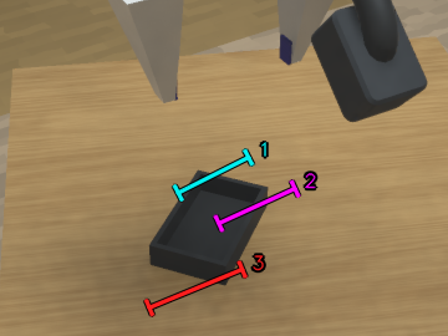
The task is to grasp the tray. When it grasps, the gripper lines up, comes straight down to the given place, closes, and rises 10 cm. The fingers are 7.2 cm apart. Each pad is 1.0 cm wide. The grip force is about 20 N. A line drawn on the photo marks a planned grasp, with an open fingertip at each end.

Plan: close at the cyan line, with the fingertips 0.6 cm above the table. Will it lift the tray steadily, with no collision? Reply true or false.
false
